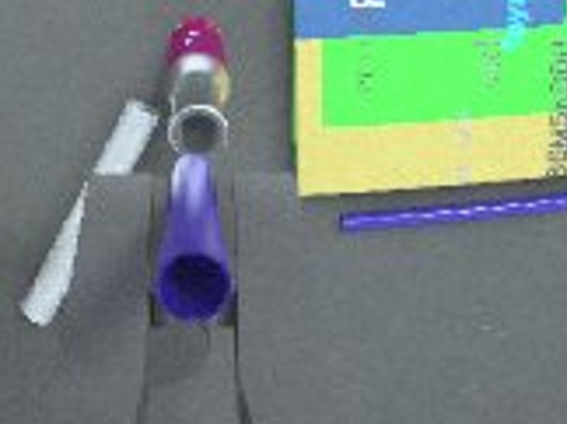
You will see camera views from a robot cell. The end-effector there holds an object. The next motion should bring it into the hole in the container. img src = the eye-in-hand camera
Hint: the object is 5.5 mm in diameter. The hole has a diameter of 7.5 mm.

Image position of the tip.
(192, 172)
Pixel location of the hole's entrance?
(198, 134)
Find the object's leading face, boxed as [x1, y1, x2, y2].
[174, 154, 209, 189]
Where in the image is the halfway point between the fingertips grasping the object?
(192, 196)
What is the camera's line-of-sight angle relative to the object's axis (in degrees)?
6°
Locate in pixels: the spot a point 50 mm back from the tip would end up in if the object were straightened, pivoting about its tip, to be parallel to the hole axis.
(191, 314)
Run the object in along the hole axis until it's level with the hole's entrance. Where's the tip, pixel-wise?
(192, 127)
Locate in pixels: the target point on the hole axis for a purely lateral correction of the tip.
(199, 179)
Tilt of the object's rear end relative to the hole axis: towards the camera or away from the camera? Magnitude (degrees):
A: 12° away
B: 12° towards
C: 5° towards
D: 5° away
B
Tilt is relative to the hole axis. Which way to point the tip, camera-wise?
Toward the camera.
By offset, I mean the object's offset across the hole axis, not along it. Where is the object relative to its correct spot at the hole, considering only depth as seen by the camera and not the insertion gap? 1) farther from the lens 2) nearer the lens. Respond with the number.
2
